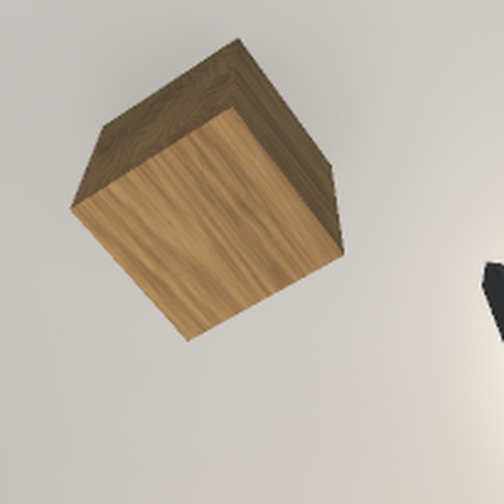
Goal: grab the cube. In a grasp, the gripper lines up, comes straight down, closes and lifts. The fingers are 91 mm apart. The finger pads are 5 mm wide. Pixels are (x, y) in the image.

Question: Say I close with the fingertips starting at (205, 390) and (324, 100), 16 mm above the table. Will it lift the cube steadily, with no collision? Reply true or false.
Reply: false
